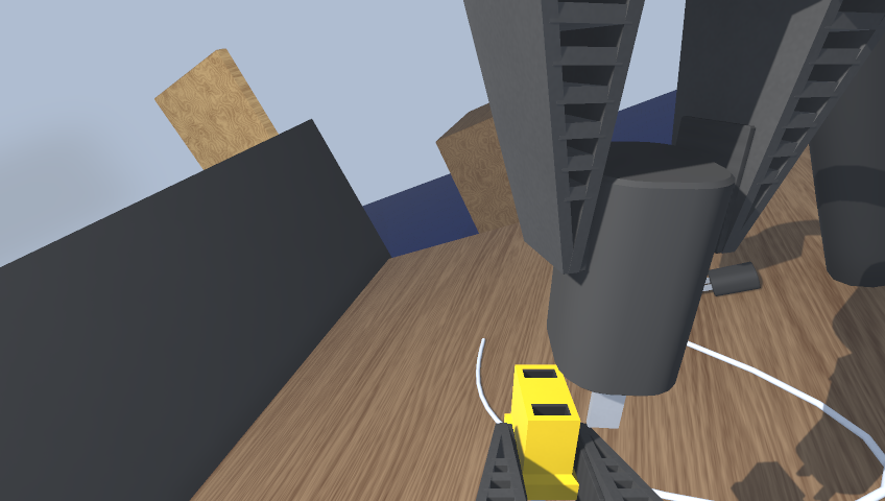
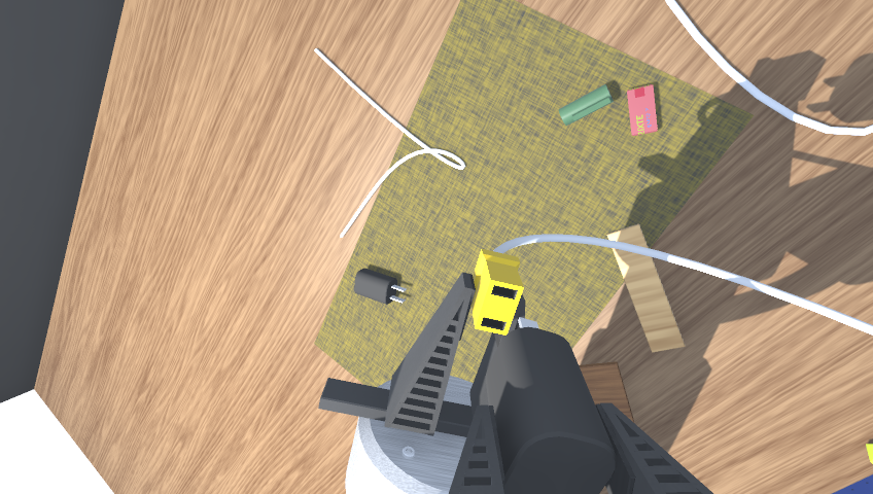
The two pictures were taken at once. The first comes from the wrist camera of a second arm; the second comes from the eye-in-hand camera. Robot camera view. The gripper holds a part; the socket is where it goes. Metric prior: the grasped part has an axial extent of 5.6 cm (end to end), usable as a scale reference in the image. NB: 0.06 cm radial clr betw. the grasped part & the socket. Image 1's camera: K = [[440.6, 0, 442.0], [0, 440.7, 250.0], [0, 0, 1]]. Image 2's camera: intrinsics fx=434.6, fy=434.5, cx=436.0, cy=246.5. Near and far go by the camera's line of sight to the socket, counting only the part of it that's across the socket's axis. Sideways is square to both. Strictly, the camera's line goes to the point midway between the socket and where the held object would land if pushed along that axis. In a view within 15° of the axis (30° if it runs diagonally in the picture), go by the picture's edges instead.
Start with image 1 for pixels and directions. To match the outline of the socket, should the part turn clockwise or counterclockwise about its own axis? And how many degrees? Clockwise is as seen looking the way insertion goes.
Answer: counterclockwise, 4°
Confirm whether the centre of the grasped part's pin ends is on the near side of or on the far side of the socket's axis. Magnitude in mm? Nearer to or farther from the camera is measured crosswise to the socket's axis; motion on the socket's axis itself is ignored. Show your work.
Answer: Image 1: tip at [594, 403], socket at [545, 390]
Image 2: tip at [520, 335], socket at [498, 308]
Let g be the gap along the axis, d the offset away from image 1's camera, and s the offset to the right in image 1
s ≈ 11.3 mm
In image 1 it looks -0.8 mm out along the axis: 0.77 g + 0.64 d - 0.04 s = -0.8
In image 2 it looks 10.5 mm out along the axis: 0.51 g - 0.56 d + 0.65 s = 10.5
Solving: g = 2.4 mm, d = -3.4 mm
Answer: near side, 3.4 mm
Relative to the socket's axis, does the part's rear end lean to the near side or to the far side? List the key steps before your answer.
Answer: Tip at [594, 403]
50 mm back along its center line: [636, 190]
If it were straight, that would be at [633, 186]
The difference has a component of 3.3 px to the near side
At about 1.44 px/mm, that's 3.3 / 1.44 = 2.3 mm
Its rear end leans asin(2.3 / 50) = 3° that way, so its tip points to the far side
Answer: near side
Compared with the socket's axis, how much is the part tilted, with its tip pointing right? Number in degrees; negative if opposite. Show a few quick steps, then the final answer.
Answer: Tip at [594, 403]
50 mm back along its center line: [636, 190]
If it were straight, that would be at [633, 186]
The difference has a component of 3.3 px right
At about 6.1 px/mm, that's 3.3 / 6.1 = 0.5 mm
Its rear end leans asin(0.5 / 50) = 1° that way, so its tip points left
Answer: -1
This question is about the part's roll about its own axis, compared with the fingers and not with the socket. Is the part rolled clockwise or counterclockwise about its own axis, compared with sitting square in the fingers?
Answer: clockwise
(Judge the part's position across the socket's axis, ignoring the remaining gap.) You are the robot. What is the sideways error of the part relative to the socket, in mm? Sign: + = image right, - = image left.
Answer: +11.3 mm
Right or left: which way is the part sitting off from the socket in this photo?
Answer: right
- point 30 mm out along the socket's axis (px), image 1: [557, 279]
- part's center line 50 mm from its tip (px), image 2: [551, 459]
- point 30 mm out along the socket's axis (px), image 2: [512, 362]
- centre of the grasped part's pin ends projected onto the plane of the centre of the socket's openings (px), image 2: [518, 331]
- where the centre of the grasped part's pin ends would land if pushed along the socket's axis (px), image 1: [593, 412]
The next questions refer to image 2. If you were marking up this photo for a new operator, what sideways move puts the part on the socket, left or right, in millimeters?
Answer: Left, 4.5 mm
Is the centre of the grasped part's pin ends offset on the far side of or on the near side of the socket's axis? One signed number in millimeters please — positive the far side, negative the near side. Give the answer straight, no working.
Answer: 10.9
